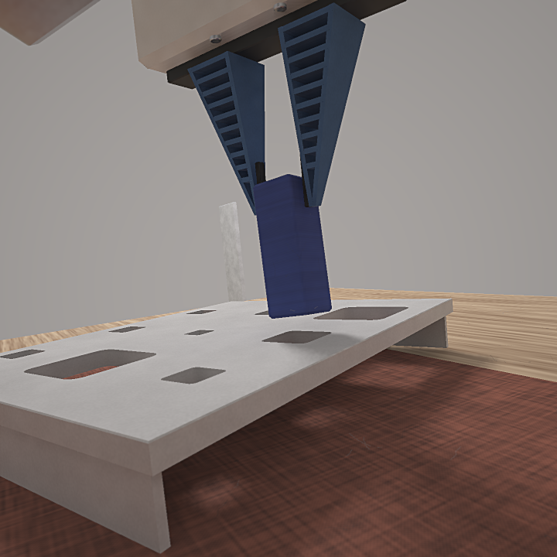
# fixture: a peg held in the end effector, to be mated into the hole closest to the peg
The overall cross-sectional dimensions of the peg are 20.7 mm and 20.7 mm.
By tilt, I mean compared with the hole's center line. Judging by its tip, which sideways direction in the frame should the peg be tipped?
Left
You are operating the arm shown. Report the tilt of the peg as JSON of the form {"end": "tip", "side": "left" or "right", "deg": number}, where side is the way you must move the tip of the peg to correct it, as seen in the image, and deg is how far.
{"end": "tip", "side": "left", "deg": 1.8}
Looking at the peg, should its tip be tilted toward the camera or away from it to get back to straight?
away
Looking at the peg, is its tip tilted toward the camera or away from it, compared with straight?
toward
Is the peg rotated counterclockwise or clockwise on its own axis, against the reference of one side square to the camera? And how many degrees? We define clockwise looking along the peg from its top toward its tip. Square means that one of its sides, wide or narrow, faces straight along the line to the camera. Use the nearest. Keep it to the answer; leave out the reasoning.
clockwise, 35.2°
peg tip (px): (301, 315)
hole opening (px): (296, 336)
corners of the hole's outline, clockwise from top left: (258, 341), (290, 330), (334, 332), (304, 343)
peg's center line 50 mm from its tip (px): (286, 200)
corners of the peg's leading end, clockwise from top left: (271, 318), (296, 315), (330, 311), (306, 315)
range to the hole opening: 20.4 cm
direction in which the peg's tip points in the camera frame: [0.13, 0.99, -0.05]
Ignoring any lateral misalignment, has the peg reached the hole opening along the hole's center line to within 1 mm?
no
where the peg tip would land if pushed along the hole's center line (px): (302, 334)
